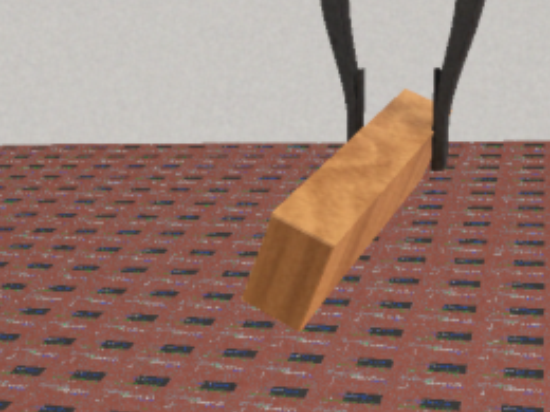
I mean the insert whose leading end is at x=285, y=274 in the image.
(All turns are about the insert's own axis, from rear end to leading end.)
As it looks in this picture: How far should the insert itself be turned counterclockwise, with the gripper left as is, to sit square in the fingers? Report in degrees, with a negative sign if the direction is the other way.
25
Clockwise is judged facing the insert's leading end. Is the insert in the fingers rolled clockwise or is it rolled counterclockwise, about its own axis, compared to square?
Clockwise
